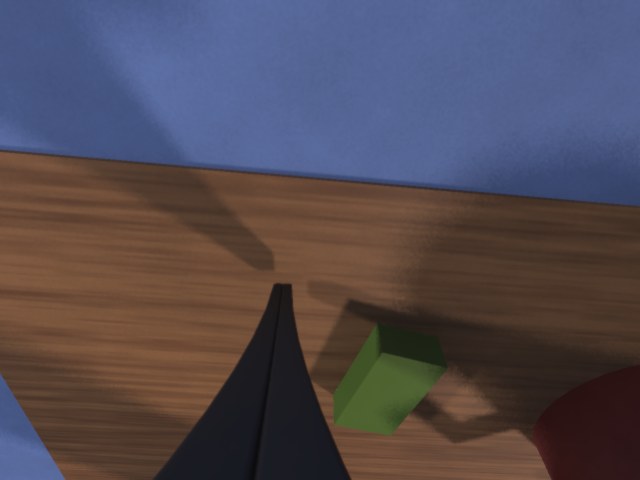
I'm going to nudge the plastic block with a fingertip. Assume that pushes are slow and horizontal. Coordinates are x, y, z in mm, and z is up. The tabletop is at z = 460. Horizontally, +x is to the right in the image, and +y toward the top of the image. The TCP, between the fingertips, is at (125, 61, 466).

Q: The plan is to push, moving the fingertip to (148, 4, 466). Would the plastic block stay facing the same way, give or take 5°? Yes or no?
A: No
